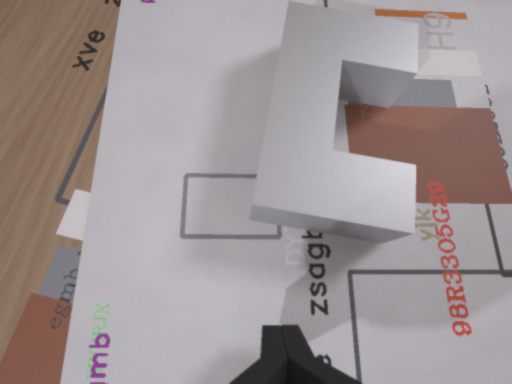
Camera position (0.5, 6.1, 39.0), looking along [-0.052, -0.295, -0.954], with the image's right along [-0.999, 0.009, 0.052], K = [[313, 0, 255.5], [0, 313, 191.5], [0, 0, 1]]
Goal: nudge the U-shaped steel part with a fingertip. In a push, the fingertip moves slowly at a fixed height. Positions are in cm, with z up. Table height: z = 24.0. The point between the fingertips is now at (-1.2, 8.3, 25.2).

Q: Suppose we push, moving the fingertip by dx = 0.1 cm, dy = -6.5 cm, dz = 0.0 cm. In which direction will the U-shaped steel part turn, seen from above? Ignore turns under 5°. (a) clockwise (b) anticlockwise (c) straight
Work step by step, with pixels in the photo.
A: The push goes from (279, 345) to (273, 190).
In the photo, it goes mostly up.
The center of mass is at (325, 119).
The push's line passes left of the center of mass.
Pushing up, left of the center of mass, turns it clockwise.
Answer: a
